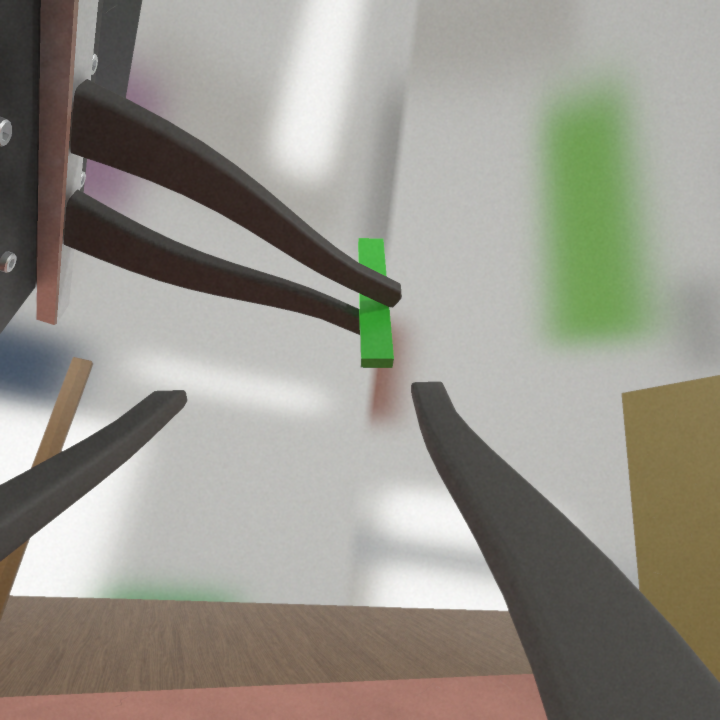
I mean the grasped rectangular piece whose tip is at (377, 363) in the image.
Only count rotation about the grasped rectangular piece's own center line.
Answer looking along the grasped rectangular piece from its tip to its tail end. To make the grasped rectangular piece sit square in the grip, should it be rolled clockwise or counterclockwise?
Clockwise
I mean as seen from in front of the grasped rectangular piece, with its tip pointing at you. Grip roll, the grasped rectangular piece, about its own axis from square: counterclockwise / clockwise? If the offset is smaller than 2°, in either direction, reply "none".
Counterclockwise
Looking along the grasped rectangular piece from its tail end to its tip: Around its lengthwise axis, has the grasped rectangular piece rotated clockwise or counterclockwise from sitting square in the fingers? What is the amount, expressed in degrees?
Clockwise, 29°
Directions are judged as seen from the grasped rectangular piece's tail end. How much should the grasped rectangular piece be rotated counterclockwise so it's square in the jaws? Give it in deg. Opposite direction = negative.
29
